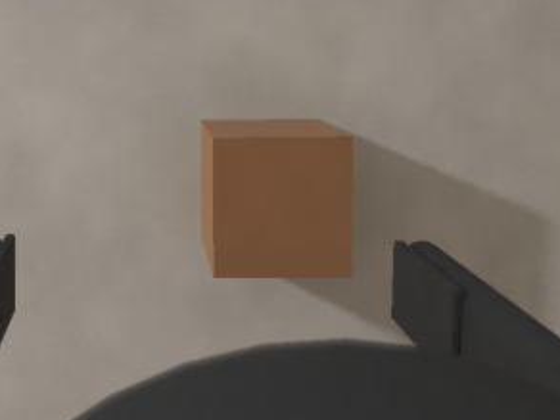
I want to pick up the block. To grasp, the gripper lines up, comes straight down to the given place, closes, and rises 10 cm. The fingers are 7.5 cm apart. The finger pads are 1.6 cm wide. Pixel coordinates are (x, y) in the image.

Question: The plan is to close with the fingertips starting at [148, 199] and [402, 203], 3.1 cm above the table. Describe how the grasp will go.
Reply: It's held firmly, and lifts cleanly.
